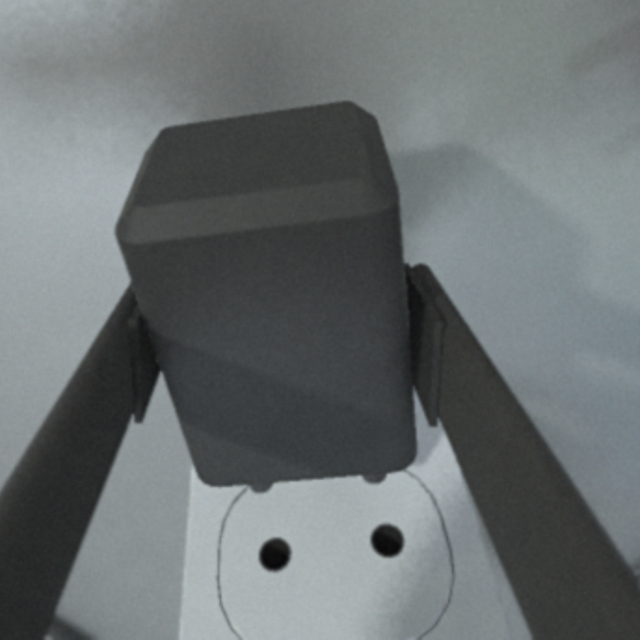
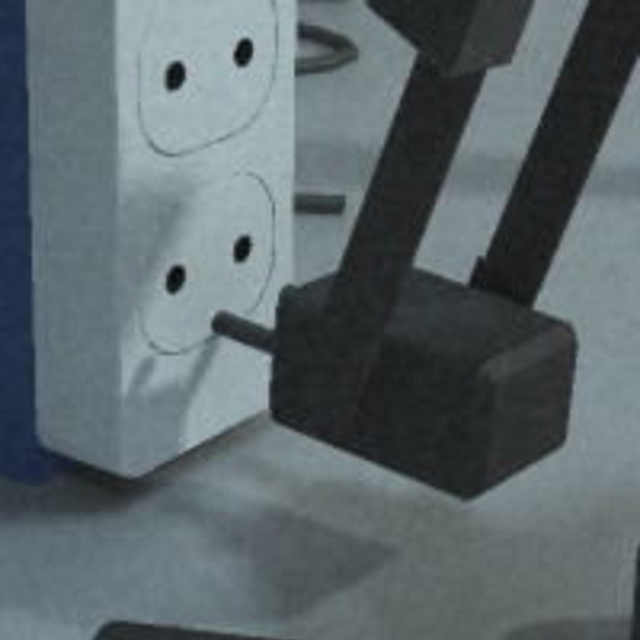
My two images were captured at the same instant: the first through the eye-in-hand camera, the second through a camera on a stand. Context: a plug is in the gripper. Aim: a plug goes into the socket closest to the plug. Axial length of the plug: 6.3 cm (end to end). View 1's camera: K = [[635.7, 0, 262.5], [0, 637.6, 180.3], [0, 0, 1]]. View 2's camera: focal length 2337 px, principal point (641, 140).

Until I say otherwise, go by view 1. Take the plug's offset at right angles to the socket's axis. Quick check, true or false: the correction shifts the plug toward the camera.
True
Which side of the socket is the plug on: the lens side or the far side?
the far side
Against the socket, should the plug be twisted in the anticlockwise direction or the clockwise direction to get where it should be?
anticlockwise
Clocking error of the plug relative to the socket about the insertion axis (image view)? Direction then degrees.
CW 2 deg
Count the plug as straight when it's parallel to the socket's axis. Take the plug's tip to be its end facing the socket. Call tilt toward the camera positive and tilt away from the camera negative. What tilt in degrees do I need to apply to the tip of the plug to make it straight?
-3°
